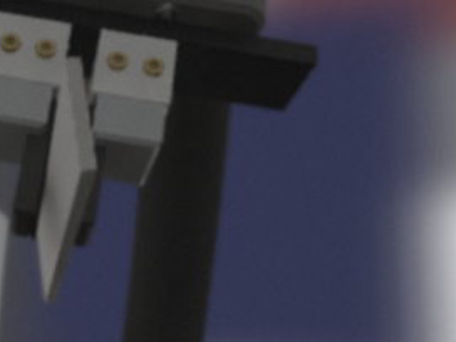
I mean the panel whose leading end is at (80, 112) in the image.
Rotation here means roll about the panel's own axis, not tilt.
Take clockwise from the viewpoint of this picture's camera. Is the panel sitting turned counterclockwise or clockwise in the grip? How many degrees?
counterclockwise, 16°
